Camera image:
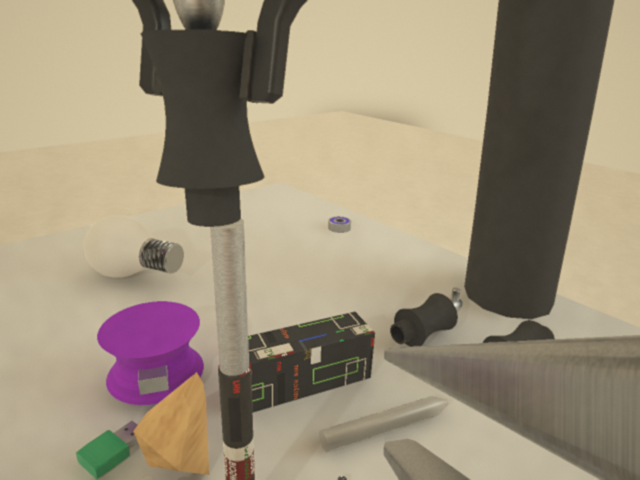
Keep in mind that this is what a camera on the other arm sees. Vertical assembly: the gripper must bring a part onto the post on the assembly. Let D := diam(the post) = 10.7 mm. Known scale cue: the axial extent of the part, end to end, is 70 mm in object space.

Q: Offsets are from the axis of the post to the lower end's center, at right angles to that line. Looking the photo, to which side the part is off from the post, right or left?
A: Left
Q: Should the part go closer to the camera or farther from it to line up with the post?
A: Farther
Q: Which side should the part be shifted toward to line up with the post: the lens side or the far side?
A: the far side
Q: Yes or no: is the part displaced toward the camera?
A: Yes
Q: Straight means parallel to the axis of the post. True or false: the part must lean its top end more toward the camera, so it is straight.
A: True
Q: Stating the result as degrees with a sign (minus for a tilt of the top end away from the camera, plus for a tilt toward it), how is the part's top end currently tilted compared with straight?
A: -7°
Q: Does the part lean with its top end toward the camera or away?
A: away
